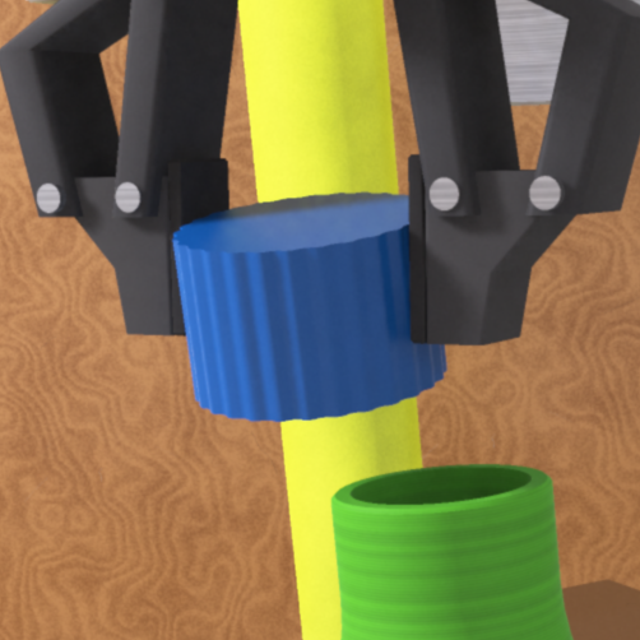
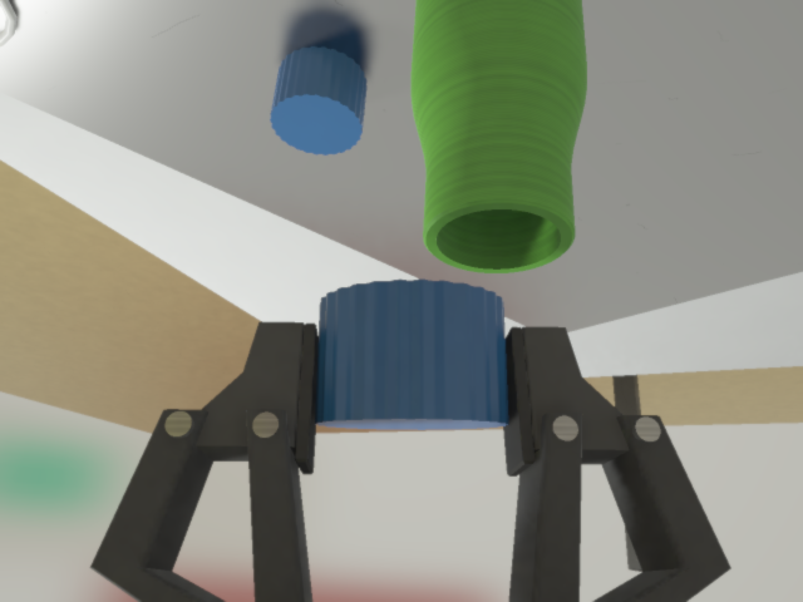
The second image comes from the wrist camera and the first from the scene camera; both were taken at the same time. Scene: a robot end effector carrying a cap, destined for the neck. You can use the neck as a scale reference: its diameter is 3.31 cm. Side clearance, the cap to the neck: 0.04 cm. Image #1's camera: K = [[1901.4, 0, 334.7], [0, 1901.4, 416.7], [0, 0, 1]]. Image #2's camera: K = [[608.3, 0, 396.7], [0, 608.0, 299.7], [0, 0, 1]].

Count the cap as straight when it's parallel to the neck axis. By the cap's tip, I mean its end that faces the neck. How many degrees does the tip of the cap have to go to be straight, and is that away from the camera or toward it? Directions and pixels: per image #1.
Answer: 9°, toward the camera
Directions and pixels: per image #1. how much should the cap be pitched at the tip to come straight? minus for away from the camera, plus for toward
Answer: +9°
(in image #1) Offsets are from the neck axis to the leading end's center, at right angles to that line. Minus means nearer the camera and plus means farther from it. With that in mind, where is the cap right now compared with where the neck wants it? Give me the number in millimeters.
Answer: +8 mm
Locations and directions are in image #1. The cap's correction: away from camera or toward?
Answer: Toward the camera.
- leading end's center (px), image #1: (320, 380)
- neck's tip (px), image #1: (440, 485)
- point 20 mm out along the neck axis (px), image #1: (428, 352)
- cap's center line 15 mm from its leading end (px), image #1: (309, 285)
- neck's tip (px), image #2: (497, 242)
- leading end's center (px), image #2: (411, 305)
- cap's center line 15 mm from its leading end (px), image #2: (411, 376)
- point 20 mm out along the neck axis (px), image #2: (498, 326)
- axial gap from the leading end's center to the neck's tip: 16 mm
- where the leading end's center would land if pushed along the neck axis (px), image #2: (415, 237)
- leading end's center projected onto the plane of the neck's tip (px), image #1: (331, 485)
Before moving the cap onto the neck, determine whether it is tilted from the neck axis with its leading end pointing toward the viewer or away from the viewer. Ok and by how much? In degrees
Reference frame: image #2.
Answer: 9° toward
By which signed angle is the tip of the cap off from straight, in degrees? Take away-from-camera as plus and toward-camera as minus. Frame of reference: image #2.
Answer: -9°
